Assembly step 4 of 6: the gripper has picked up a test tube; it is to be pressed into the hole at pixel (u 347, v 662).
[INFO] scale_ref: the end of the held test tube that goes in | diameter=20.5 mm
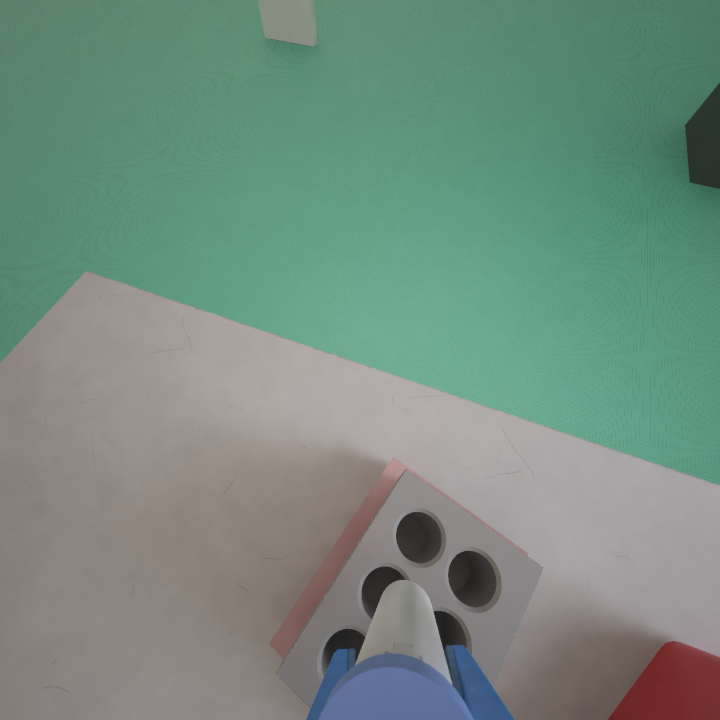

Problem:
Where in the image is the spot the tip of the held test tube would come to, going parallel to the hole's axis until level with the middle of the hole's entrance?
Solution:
[400, 600]

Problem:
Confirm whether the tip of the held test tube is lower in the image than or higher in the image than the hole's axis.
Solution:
Higher

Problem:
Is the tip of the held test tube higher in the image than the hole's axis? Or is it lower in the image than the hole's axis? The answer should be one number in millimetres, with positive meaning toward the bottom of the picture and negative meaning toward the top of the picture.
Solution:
-21

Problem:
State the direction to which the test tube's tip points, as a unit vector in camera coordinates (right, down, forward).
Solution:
[0.13, 0.43, 0.89]

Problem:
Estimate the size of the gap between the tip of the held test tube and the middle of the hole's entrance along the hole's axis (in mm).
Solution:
20 mm

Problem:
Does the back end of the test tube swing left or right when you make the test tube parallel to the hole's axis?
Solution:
Right

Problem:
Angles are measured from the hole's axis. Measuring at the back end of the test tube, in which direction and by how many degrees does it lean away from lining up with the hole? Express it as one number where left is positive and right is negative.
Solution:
+7°

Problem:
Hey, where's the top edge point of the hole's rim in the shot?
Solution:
[347, 629]

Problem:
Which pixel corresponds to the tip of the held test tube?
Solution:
[405, 611]

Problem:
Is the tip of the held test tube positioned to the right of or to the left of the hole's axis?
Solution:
Right
